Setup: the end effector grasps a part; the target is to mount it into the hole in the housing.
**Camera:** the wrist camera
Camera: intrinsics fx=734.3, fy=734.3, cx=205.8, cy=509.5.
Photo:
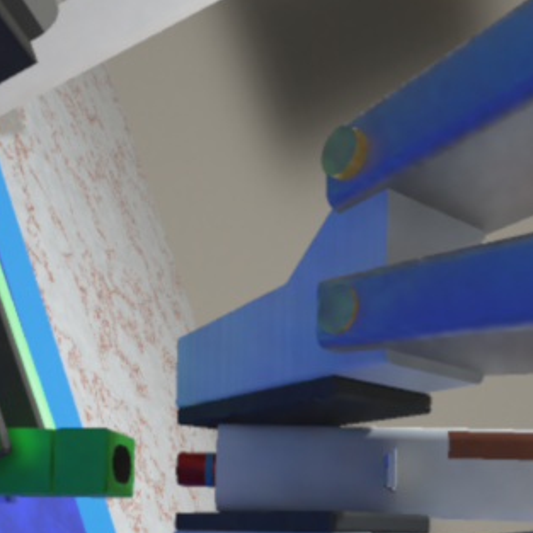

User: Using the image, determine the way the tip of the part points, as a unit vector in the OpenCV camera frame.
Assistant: [-0.99, -0.03, 0.13]
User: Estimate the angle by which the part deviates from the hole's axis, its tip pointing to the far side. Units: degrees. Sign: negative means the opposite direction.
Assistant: -6
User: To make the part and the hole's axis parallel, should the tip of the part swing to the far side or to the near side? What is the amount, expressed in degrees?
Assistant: 6 degrees to the far side
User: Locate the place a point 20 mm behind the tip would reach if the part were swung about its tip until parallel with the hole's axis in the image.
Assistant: [329, 469]
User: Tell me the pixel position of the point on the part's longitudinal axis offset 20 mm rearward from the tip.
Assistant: [329, 473]
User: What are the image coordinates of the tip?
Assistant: [179, 469]
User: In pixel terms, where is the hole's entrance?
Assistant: [122, 464]
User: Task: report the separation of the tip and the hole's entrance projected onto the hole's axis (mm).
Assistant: 6.0
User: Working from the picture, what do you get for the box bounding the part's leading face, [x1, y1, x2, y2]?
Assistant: [175, 451, 184, 486]
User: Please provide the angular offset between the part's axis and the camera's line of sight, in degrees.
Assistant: 80
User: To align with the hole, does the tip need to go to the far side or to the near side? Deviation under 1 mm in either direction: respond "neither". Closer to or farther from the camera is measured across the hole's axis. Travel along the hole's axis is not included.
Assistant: near side
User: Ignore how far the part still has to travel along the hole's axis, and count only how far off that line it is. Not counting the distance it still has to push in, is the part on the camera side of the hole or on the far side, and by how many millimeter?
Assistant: On the far side, 6.2 mm.
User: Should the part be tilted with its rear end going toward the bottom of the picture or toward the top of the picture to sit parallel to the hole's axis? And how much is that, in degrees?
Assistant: 1 degree up
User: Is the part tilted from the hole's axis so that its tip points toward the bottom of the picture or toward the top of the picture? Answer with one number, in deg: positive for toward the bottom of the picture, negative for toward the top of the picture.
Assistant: -1
